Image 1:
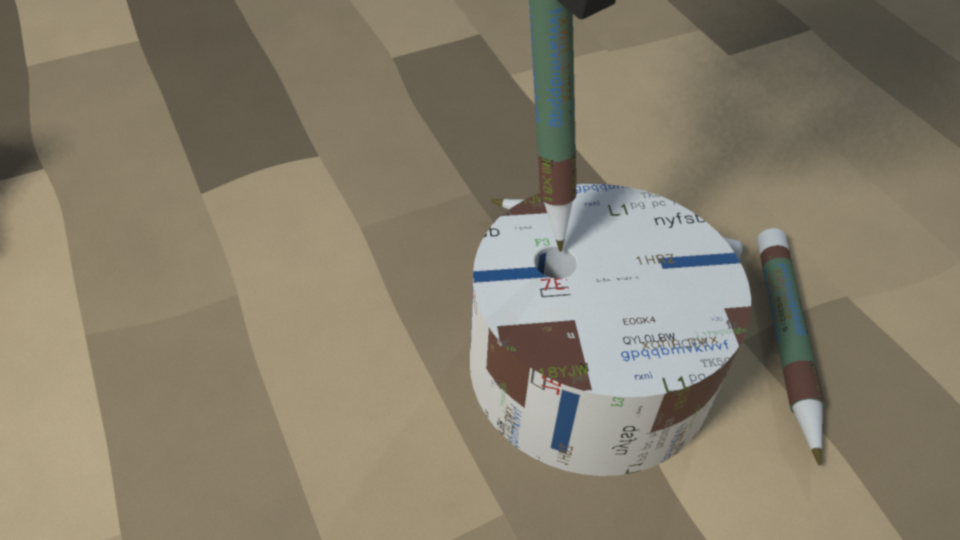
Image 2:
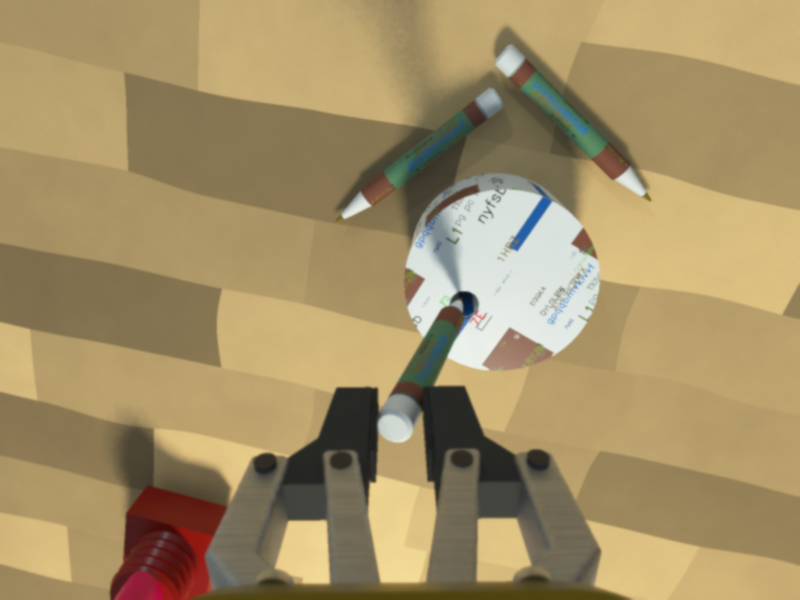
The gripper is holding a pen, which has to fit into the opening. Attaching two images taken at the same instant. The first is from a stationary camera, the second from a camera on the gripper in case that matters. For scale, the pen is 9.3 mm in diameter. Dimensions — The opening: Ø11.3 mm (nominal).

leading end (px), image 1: (560, 250)
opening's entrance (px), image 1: (555, 261)
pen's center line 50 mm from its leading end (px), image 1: (553, 80)
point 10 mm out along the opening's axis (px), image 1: (559, 236)
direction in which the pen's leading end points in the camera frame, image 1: [0.10, 0.76, 0.64]
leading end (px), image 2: (460, 299)
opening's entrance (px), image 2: (464, 304)
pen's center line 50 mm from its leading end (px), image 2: (429, 359)
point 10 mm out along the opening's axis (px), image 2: (464, 314)
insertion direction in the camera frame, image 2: [0.10, -0.36, 0.93]
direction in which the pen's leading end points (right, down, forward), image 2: [0.30, -0.35, 0.89]
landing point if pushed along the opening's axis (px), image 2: (460, 298)
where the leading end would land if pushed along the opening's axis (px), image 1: (560, 254)
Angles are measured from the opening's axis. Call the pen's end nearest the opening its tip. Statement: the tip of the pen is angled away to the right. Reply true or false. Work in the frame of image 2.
true
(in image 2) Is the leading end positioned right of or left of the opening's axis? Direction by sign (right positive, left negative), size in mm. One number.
-1.2
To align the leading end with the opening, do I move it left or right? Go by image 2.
right
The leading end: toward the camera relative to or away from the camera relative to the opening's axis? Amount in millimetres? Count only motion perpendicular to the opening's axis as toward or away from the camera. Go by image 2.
toward, 2.8 mm
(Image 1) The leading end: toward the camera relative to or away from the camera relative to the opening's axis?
away
